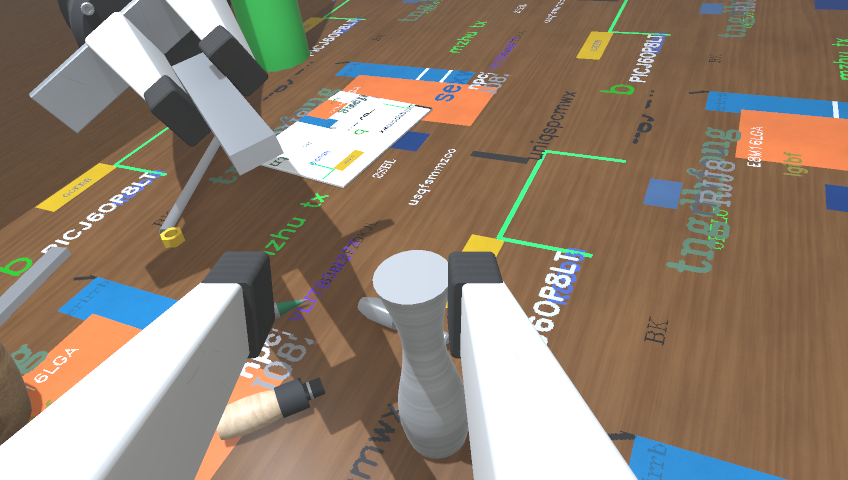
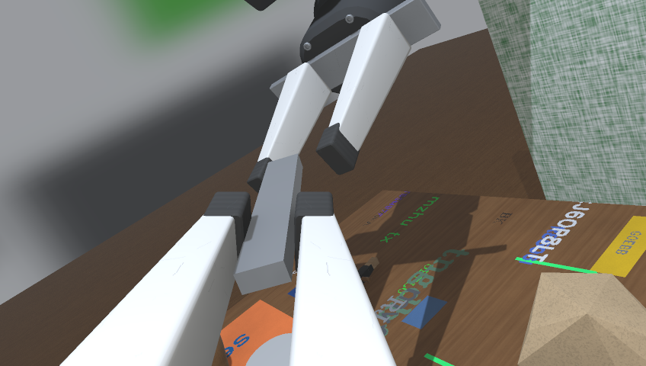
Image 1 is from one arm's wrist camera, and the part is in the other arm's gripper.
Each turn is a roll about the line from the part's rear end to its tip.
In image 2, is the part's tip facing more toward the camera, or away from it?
away
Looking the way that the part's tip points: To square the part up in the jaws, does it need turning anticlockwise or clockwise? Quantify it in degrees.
clockwise, 18°
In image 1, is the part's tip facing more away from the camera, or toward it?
toward
